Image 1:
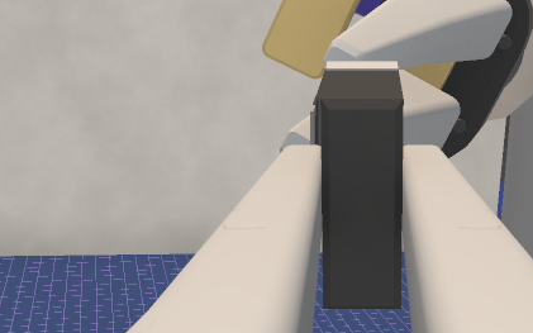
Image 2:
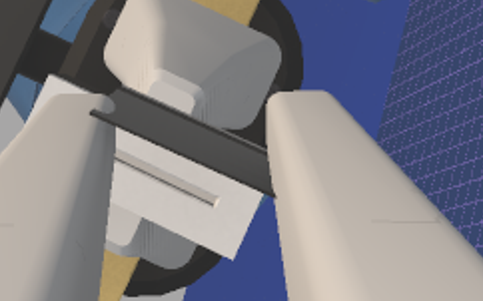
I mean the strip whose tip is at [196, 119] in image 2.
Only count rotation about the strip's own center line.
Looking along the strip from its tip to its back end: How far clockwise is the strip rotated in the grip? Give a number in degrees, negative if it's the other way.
-25

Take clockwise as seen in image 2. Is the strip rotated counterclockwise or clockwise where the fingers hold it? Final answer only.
Clockwise

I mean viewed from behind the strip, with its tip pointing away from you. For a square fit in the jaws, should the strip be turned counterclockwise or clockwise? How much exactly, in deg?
Counterclockwise, 25 degrees

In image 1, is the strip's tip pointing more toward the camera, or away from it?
Toward

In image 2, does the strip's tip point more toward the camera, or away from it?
Away
